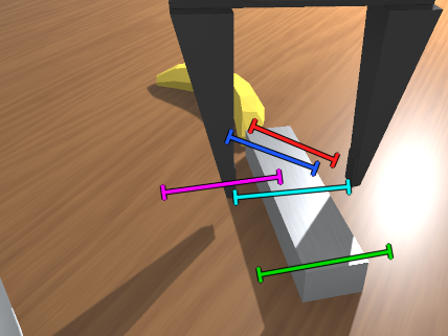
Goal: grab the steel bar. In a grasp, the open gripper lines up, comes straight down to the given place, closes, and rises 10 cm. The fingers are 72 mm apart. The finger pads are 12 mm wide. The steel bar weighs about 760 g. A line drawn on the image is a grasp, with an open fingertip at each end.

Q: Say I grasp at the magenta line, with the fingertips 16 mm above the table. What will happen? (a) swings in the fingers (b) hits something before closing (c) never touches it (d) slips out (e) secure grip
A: b
